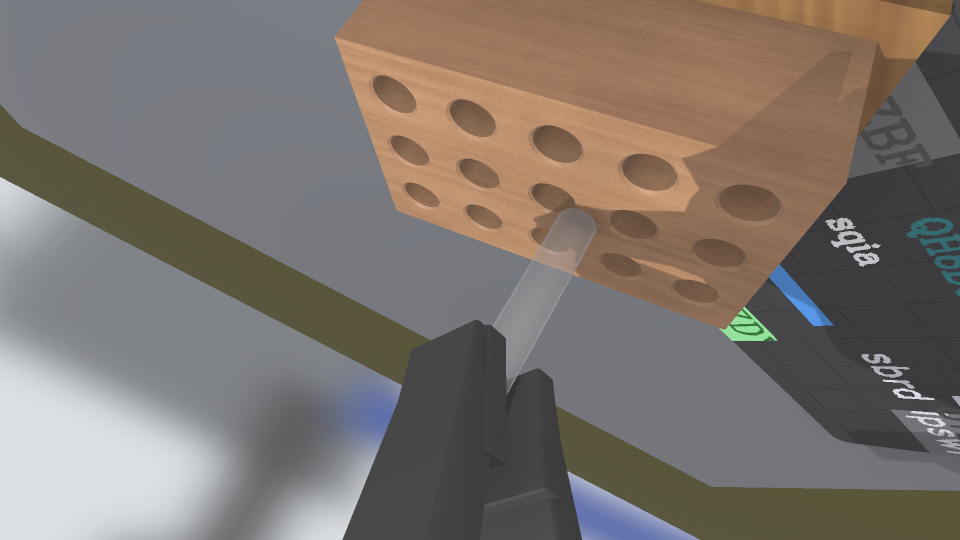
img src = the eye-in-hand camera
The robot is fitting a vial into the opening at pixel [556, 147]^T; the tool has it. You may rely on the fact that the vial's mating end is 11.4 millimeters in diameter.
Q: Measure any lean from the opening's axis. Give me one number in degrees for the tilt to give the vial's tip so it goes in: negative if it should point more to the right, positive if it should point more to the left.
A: +5°

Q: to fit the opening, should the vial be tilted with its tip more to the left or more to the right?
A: left

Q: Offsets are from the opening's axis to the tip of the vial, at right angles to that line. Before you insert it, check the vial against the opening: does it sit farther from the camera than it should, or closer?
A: Farther

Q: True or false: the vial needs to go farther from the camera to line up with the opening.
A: False

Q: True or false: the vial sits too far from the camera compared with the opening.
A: True

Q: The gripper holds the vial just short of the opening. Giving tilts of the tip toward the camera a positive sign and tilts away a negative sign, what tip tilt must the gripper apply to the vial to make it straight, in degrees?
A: +4°

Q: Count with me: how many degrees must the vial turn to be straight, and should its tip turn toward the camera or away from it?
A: 4 degrees, toward the camera.

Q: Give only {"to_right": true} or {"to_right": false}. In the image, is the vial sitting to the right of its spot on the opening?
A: {"to_right": true}

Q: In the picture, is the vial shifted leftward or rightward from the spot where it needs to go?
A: It's shifted rightward.
